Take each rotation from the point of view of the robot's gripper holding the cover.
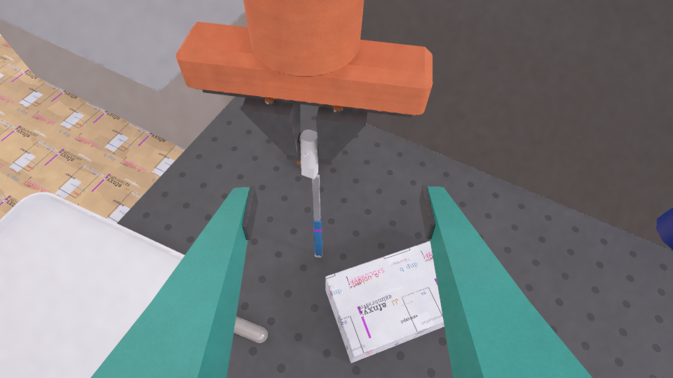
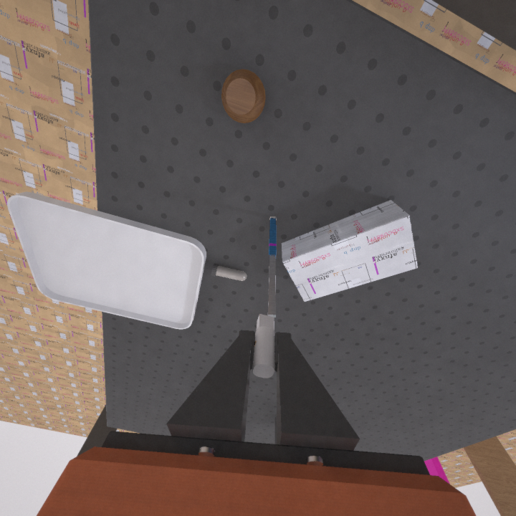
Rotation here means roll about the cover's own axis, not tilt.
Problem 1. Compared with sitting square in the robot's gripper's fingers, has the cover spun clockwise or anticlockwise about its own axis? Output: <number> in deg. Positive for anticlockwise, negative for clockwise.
-15
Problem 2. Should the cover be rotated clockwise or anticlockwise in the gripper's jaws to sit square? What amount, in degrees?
15 degrees anticlockwise
